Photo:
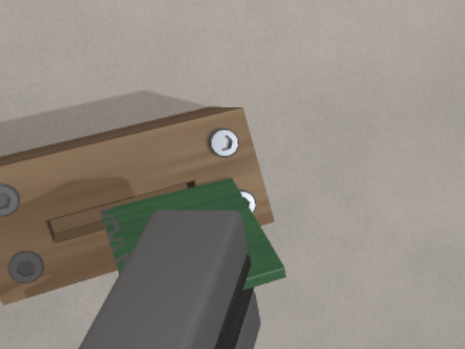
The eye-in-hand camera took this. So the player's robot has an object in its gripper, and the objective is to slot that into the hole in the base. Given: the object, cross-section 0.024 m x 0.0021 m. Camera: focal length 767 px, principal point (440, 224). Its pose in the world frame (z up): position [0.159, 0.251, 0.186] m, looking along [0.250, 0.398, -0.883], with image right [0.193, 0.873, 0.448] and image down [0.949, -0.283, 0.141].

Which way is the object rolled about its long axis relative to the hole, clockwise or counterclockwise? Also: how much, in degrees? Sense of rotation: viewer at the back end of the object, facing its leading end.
Clockwise, 1.4°
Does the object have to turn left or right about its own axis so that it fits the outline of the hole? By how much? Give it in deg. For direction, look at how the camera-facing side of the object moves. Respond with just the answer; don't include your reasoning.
Left, 1.4°
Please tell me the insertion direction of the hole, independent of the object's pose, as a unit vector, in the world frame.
[0.00, 0.00, -1.00]
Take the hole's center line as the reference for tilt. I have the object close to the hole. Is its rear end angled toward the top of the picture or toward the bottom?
Bottom
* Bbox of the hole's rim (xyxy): [46, 181, 200, 244]
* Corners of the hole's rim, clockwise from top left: (46, 221), (194, 181), (200, 202), (54, 244)
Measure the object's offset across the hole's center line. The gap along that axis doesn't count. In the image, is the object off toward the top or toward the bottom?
Top
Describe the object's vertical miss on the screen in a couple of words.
Too far up
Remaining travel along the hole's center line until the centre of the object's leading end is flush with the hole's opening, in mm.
Unclear from nearly end-on: about 0 to 4 mm. A look from the side would help.
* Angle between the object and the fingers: 27.9°
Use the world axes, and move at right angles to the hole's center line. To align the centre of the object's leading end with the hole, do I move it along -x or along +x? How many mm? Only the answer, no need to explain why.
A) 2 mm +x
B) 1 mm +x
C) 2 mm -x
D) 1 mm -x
B
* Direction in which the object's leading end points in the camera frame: [-0.47, -0.50, 0.73]
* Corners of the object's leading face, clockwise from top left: (99, 209), (231, 177), (233, 186), (102, 219)
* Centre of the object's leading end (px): (168, 197)
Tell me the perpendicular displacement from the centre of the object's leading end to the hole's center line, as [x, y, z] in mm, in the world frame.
[0.6, -7.7, 0.0]
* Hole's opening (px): (126, 211)
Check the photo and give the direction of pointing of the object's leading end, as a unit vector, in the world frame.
[-0.39, 0.02, -0.92]
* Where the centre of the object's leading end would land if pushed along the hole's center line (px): (168, 197)
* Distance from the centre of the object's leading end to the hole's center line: 8 mm
